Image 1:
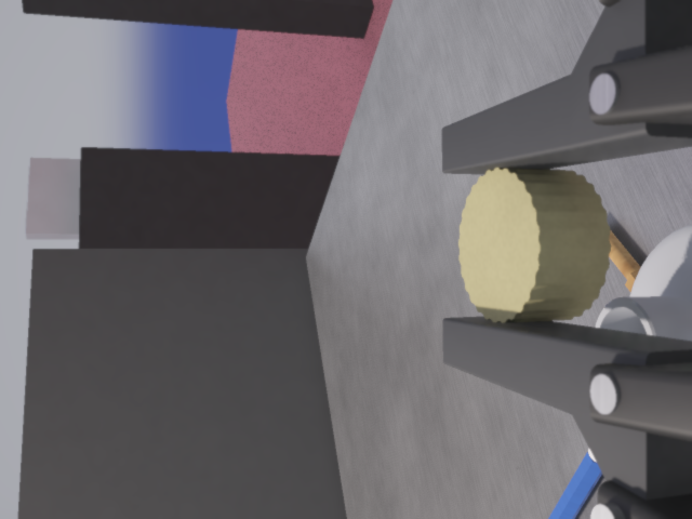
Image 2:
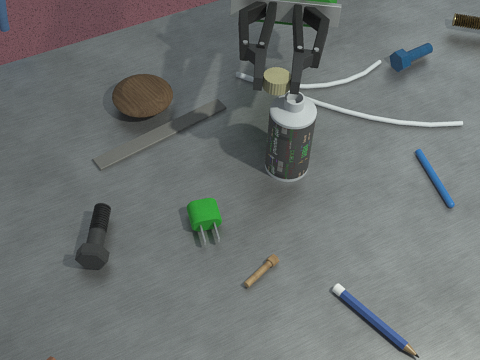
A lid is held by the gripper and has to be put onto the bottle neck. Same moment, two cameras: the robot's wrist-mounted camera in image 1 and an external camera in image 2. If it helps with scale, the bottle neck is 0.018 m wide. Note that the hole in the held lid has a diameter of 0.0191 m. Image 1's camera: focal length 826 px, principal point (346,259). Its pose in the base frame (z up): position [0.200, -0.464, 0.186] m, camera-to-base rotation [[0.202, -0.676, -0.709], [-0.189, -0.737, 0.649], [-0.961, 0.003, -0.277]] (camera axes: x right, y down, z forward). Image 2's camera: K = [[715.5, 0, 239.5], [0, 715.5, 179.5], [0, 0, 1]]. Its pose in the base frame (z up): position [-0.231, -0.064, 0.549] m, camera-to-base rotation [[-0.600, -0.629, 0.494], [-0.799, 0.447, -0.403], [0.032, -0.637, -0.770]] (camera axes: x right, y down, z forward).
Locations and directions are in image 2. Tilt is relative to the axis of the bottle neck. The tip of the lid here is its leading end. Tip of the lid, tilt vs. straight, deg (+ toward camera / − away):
5°
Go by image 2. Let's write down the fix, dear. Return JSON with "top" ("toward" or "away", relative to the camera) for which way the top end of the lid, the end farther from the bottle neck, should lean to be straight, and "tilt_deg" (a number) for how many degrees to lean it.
{"top": "toward", "tilt_deg": 5}
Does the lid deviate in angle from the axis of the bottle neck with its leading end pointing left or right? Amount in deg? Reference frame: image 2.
0 degrees
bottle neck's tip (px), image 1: (622,351)
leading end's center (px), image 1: (562,245)
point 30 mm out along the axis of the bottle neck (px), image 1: (455,357)
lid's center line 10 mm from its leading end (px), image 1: (508,245)
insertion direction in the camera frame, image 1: [0.96, 0.00, 0.28]
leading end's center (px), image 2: (276,87)
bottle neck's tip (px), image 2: (295,97)
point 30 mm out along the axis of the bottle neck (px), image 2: (298,72)
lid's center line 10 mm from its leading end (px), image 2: (277,78)
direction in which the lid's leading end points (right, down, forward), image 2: [-0.05, 0.69, 0.72]
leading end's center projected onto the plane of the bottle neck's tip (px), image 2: (275,96)
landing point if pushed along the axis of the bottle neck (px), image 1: (621,245)
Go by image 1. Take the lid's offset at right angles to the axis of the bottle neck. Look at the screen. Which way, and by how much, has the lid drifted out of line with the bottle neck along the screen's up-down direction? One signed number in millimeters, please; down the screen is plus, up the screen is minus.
-17.6 mm
